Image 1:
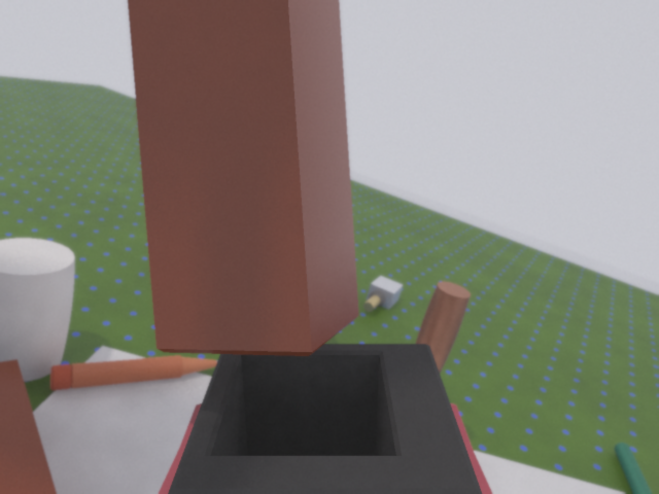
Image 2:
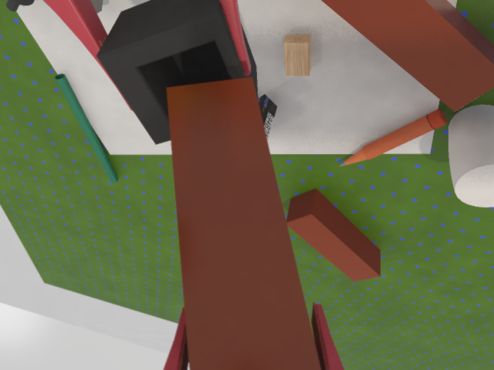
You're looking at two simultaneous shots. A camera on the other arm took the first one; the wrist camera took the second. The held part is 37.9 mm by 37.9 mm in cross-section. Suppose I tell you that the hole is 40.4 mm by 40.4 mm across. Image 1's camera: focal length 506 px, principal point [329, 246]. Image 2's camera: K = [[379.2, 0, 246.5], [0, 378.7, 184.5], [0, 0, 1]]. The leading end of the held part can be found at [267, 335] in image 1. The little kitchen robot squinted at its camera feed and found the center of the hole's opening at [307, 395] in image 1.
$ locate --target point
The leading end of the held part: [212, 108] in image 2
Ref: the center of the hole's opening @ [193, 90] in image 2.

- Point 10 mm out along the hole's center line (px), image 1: [306, 361]
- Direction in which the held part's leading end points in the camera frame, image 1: [0.06, 1.00, 0.05]
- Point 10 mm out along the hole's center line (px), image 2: [191, 101]
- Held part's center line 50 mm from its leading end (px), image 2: [227, 199]
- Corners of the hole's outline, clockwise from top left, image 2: [137, 68], [214, 41], [243, 111], [175, 131]
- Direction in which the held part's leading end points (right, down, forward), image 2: [-0.16, -0.86, 0.48]
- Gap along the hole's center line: 14.8 mm
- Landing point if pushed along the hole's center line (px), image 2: [214, 92]
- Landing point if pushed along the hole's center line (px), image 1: [270, 384]
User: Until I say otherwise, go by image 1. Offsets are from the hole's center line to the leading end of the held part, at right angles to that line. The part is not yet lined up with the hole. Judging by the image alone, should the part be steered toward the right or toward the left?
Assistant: Toward the right
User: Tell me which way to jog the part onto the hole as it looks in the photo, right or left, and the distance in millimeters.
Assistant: Right, 9.5 millimeters
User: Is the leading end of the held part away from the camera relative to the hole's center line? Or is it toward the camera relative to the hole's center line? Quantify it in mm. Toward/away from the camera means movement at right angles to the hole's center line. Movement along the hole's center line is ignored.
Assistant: Away, 5.3 mm
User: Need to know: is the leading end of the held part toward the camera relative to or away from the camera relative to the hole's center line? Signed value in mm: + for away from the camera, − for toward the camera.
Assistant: 5.3
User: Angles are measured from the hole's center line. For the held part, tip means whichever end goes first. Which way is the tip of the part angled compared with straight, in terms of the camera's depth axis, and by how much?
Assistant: Toward the camera, 17°
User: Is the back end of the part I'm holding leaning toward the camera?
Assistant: No.
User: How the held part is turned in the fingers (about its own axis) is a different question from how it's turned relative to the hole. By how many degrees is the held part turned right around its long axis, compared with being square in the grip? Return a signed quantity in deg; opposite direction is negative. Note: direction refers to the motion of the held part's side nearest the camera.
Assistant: -1
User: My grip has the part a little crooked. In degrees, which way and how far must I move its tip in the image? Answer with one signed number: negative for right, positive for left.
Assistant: 2°
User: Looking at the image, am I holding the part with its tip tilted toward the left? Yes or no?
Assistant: No
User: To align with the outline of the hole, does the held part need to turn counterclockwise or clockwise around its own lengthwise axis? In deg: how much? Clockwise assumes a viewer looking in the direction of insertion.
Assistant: Counterclockwise, 18 degrees
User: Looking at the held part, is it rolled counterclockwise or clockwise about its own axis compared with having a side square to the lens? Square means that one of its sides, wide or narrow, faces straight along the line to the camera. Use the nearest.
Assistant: Clockwise
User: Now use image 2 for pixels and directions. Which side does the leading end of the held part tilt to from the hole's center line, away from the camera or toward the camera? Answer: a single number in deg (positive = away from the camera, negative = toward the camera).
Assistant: -13
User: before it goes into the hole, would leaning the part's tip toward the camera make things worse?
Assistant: yes
